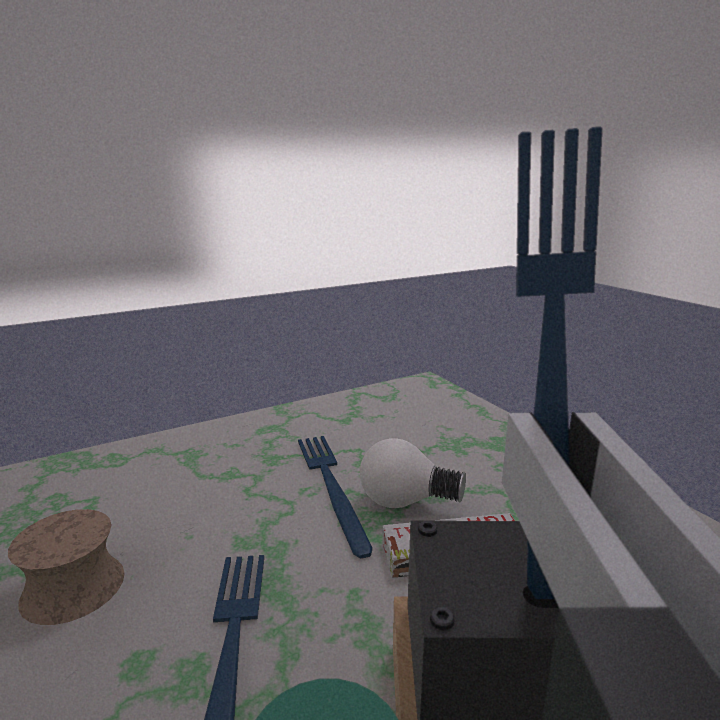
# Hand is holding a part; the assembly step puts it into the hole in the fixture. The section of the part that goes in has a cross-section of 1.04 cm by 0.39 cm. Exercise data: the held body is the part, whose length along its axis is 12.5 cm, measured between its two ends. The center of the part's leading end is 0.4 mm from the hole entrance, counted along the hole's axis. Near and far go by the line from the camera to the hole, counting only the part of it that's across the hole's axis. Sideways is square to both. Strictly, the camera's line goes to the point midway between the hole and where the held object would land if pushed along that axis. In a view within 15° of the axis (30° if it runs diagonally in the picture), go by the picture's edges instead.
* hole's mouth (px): (549, 596)
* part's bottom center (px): (544, 596)
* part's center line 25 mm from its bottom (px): (547, 518)
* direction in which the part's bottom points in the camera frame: [0.06, 0.97, 0.25]
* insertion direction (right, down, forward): [0.00, 0.94, 0.34]
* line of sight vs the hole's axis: 49°
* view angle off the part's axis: 53°
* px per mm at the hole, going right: 3.8
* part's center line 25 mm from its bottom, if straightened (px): (555, 523)
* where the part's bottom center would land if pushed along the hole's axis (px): (544, 597)
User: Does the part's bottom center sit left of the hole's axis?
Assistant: yes
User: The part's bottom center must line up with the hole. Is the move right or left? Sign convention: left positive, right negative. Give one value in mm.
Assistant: -1.3
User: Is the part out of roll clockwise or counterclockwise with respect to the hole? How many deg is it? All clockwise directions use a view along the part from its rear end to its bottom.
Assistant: 1° clockwise
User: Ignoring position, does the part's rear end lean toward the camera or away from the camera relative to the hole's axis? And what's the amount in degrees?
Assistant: 4° away
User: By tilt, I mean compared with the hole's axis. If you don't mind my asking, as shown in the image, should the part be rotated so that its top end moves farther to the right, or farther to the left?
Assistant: Its top end should move 5° farther to the right.
